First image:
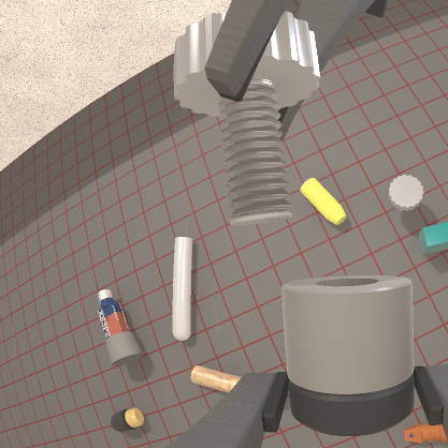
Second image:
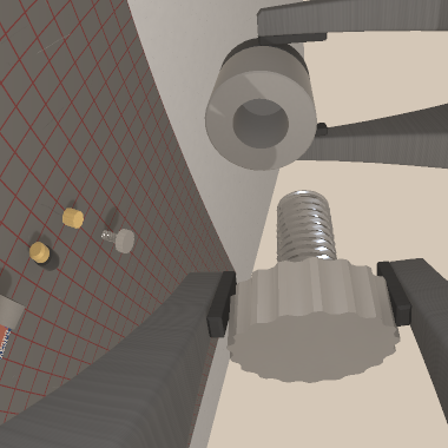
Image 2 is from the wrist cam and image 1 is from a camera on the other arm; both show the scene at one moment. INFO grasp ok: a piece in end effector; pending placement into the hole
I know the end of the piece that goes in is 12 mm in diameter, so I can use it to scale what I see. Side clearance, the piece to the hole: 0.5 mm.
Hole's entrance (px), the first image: [346, 282]
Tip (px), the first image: [261, 221]
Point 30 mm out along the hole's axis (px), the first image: [341, 135]
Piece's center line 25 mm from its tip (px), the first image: [247, 93]
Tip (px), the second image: [303, 207]
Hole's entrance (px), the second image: [260, 124]
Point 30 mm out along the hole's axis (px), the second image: [254, 206]
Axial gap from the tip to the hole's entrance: 12.5 mm
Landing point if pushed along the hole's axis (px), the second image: [300, 176]
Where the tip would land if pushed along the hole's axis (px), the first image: [264, 289]
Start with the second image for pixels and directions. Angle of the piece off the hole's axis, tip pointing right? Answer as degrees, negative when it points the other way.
0
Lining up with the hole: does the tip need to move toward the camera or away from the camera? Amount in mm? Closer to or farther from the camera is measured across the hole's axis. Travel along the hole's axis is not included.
Toward, 14.6 mm
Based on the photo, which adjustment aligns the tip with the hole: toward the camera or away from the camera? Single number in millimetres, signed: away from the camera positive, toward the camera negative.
-14.6
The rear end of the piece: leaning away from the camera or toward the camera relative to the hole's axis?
Away
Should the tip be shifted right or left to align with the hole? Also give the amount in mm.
Left, 9.3 mm
